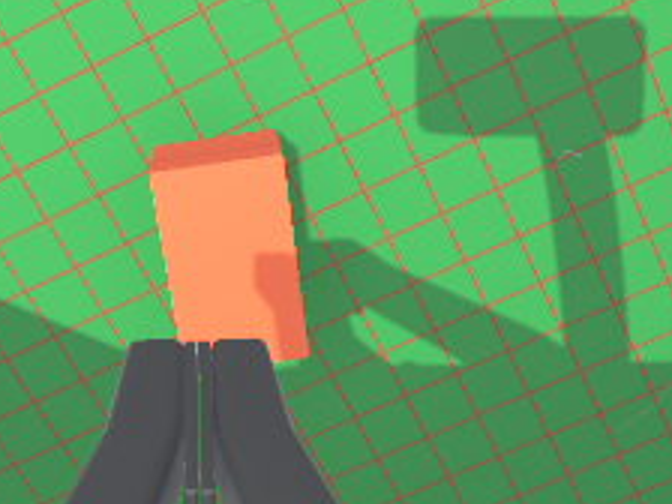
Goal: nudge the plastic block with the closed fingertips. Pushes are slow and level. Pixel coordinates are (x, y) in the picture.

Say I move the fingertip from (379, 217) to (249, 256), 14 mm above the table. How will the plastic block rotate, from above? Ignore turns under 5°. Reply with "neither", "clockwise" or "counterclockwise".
neither
